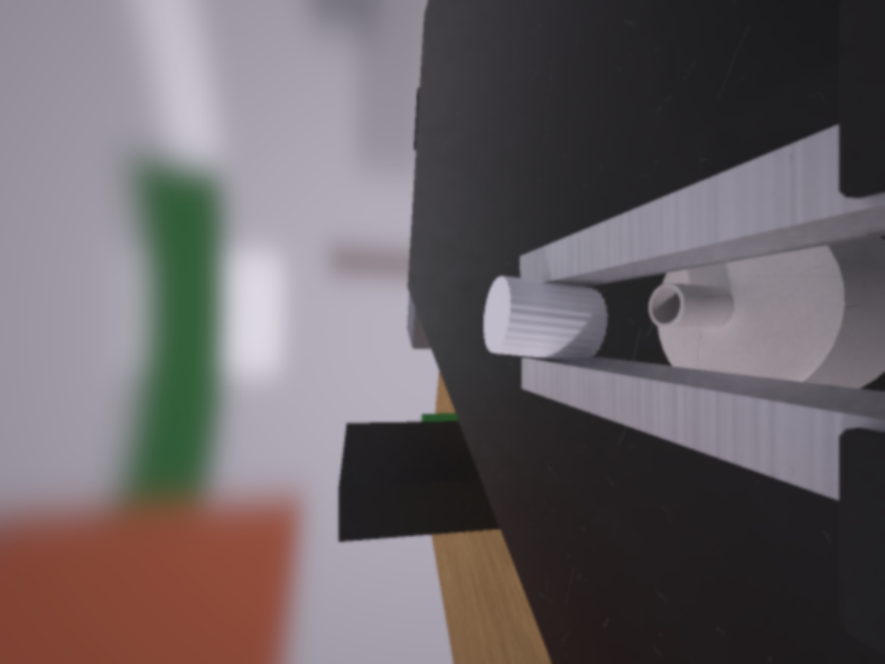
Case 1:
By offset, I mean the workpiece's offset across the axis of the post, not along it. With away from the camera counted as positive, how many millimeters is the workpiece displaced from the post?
-5.8 mm
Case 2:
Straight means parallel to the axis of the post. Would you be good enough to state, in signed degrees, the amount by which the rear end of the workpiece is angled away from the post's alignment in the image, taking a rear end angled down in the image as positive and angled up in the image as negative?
-4°
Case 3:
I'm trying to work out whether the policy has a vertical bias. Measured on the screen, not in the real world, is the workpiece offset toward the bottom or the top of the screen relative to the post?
Bottom
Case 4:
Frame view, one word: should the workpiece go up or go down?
up
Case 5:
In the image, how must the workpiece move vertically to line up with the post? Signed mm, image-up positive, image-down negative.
+5.9 mm
